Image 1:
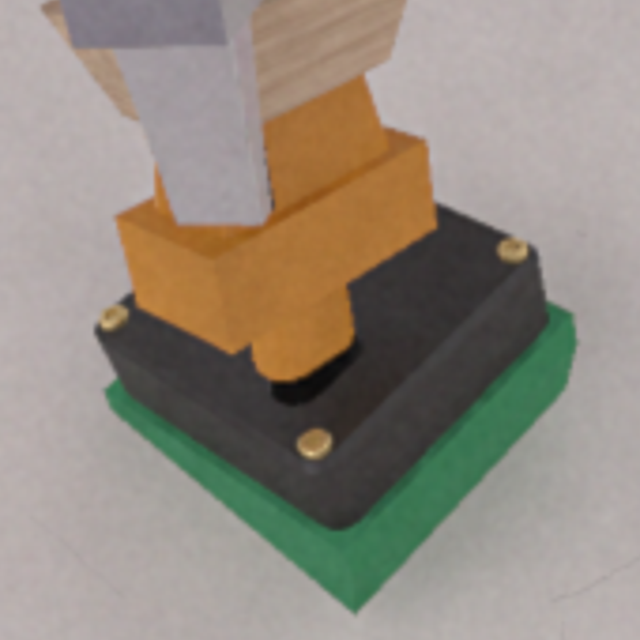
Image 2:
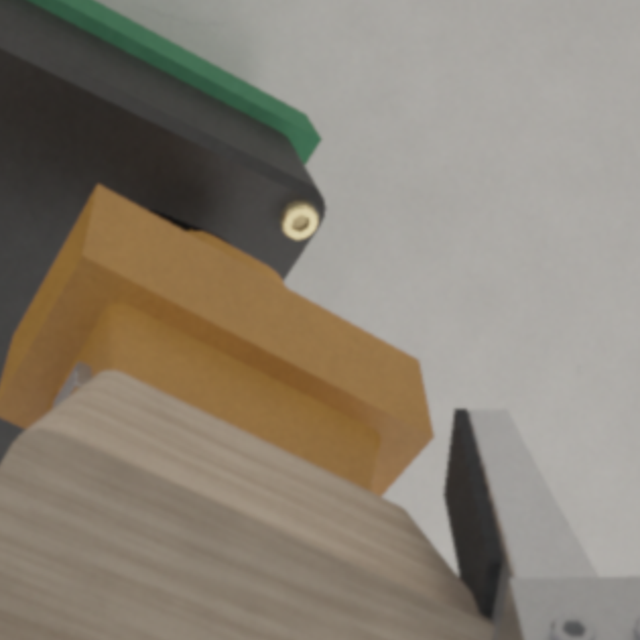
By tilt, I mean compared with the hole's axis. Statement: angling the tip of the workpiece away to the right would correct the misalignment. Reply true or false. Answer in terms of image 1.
true
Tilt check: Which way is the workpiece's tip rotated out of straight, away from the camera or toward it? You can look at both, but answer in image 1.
The tip is rotated 11° toward the camera.
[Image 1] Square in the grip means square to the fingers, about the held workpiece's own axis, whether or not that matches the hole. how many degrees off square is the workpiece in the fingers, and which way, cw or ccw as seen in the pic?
32° cw
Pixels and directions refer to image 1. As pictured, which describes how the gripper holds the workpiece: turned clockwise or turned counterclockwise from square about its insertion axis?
It's held turned clockwise from square.
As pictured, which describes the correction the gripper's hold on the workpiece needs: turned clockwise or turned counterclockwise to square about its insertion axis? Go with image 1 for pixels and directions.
It needs to be turned counterclockwise.
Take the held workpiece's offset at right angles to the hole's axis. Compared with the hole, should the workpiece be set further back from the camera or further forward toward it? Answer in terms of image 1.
Further back
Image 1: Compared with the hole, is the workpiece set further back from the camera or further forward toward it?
Further forward
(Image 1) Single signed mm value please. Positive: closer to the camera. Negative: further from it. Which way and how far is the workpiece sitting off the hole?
6.0
